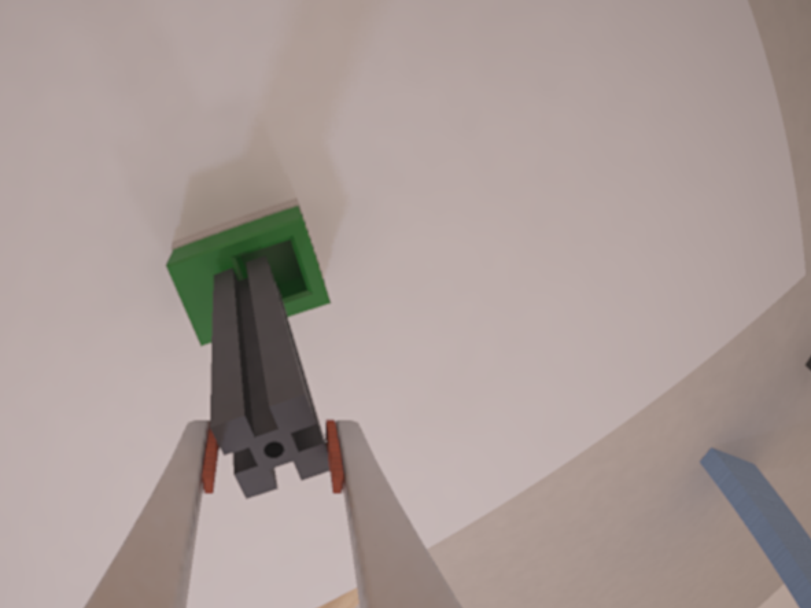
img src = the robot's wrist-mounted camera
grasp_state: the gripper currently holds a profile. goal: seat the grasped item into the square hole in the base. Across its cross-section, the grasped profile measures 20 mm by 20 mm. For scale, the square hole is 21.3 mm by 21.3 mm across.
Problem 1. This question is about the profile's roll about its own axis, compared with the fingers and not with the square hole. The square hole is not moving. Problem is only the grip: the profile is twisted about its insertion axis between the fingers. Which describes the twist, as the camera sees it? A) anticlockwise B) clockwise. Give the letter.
A
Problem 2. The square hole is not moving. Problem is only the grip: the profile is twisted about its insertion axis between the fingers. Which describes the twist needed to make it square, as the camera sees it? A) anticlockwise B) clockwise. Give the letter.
B
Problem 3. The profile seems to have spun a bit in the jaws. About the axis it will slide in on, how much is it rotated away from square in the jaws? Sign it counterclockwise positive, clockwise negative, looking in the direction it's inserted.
20°
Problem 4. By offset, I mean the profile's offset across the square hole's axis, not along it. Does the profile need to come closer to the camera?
Yes.
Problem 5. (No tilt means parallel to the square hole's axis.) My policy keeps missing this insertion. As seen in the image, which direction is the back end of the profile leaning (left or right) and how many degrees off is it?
Right, 3 degrees
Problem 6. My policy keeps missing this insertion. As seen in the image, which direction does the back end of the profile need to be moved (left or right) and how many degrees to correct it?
Left, 3 degrees
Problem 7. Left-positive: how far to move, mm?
-9 mm
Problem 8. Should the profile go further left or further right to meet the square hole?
right
